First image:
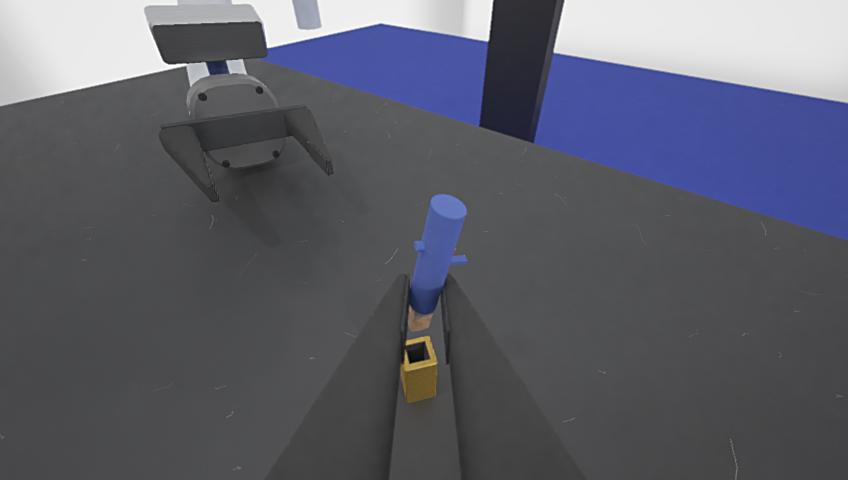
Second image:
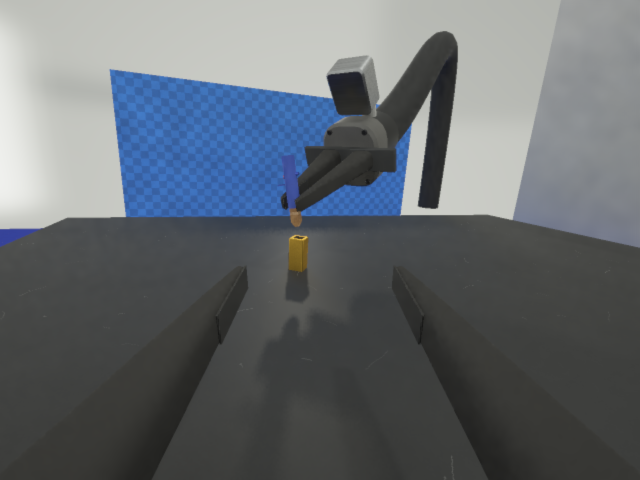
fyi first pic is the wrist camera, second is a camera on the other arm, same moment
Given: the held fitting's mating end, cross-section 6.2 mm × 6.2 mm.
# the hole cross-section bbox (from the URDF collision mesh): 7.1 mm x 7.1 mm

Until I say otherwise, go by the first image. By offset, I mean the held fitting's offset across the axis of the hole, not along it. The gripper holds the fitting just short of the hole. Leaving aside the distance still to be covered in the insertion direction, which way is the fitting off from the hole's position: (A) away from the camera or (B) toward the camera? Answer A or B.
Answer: A
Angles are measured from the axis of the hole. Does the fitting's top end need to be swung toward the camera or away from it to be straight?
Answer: The top end needs to be swung toward the camera.
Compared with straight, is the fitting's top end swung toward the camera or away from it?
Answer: The top end is swung away from the camera.
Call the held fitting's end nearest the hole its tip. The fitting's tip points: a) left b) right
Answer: a
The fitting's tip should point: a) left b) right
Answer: b
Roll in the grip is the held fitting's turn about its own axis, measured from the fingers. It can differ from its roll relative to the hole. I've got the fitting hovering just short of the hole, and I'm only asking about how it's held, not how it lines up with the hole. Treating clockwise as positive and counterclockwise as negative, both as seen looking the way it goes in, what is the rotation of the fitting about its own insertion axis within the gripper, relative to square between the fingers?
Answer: -18°
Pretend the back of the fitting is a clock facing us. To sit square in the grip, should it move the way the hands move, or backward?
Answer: It should move the way the hands move, 18°.
